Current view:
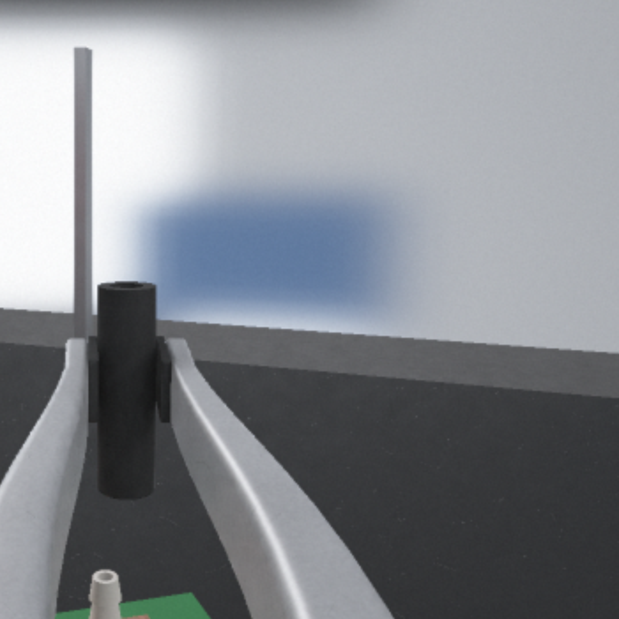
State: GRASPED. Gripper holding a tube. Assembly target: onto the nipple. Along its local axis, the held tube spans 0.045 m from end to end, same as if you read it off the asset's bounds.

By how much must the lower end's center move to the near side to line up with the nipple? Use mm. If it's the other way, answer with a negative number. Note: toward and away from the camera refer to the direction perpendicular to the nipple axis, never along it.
8

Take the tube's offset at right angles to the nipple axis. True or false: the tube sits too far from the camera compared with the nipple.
True
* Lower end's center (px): [126, 488]
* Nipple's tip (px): [105, 576]
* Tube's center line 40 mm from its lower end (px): [126, 306]
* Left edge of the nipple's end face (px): [92, 576]
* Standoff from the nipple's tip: 16 mm
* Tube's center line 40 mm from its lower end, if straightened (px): [127, 307]
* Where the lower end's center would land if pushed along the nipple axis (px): [125, 557]
